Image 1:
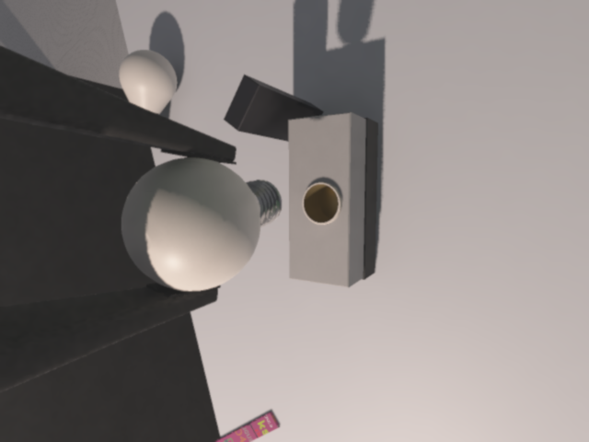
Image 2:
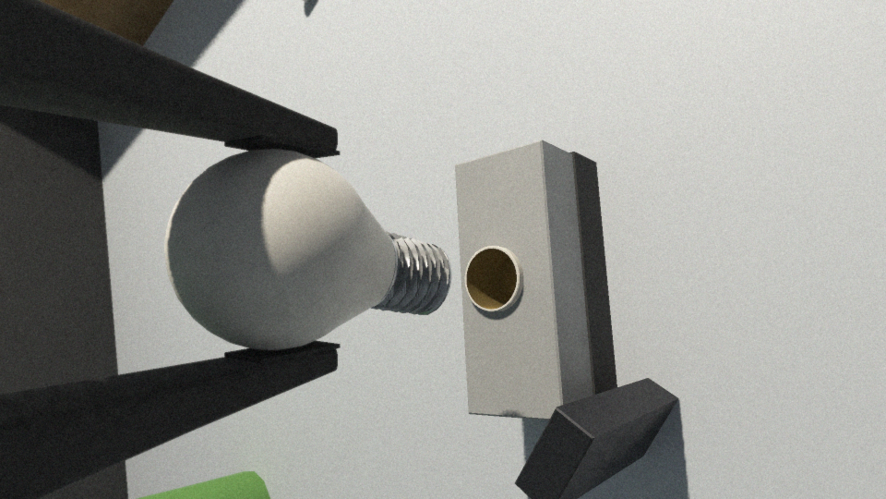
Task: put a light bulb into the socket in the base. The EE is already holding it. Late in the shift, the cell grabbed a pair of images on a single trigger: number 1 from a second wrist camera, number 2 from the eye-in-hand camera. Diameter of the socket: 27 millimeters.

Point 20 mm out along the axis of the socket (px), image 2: (463, 276)
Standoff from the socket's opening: 54.0 mm
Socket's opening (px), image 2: (490, 278)
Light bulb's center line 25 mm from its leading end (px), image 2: (371, 268)
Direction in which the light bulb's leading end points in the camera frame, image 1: [0.41, -0.22, 0.88]
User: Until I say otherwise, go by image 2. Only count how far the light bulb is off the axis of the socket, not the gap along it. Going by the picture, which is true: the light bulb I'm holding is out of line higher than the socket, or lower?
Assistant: lower
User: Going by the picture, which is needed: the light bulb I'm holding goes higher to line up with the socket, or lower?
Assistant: higher
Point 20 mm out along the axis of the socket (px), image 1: (306, 204)
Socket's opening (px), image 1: (320, 203)
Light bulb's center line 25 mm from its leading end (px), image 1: (238, 209)
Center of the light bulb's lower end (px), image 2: (428, 279)
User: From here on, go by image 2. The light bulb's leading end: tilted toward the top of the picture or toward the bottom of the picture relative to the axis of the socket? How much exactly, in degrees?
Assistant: 6 degrees down
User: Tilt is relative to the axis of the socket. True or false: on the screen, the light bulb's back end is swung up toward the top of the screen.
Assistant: True
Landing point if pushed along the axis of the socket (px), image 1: (308, 198)
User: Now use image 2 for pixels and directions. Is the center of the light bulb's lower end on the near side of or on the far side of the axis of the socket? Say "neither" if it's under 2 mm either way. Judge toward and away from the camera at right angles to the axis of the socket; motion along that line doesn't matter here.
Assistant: Near side
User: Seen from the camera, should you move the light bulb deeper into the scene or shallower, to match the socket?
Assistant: Deeper
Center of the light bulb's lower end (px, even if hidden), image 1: (263, 201)
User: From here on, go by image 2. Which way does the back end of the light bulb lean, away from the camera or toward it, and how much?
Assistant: Away from the camera, 7 degrees.
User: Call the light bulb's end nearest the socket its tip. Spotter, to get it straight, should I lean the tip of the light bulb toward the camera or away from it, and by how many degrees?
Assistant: Away from the camera, 7°
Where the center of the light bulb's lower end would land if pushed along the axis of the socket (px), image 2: (509, 283)
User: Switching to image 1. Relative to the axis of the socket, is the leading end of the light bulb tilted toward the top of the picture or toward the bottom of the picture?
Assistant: Up
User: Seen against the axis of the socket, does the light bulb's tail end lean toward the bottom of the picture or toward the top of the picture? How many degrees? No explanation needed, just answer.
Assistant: 7 degrees down
